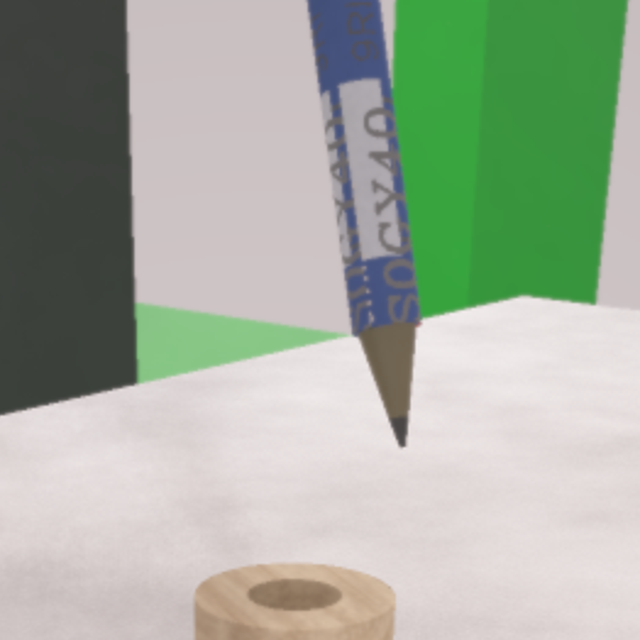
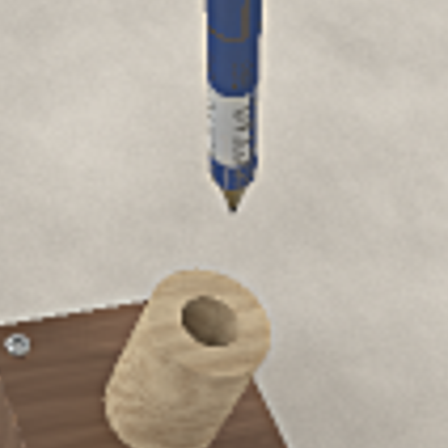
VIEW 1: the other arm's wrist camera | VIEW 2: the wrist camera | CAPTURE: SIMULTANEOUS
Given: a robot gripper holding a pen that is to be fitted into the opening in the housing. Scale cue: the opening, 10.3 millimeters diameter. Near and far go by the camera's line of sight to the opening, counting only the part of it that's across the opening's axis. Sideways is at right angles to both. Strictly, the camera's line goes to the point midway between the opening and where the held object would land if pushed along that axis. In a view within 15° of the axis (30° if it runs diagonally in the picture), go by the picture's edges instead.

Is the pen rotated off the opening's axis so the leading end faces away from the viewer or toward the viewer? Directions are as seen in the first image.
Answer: Toward

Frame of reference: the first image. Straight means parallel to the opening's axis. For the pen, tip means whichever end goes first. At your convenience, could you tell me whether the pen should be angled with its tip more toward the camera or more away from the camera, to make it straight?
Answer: Away

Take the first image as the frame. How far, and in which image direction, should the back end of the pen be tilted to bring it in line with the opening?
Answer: 10.1° to the right

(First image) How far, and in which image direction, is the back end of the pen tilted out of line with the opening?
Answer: 10.1° to the left

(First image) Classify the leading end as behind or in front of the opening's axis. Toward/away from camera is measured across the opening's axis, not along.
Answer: Behind

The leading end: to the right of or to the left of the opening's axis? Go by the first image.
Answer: Right

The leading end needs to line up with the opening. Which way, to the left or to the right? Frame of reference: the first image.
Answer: Left
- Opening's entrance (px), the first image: (294, 594)
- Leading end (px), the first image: (402, 447)
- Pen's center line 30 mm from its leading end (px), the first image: (362, 146)
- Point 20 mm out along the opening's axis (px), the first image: (298, 407)
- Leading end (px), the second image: (233, 211)
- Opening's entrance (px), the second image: (210, 321)
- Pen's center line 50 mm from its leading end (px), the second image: (233, 5)
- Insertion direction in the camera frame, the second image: [-0.31, 0.58, 0.75]
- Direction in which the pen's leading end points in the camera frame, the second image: [0.03, 0.47, 0.88]
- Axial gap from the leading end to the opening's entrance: 15.7 mm
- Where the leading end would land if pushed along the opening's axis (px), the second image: (202, 269)
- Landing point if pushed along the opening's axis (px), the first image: (395, 592)
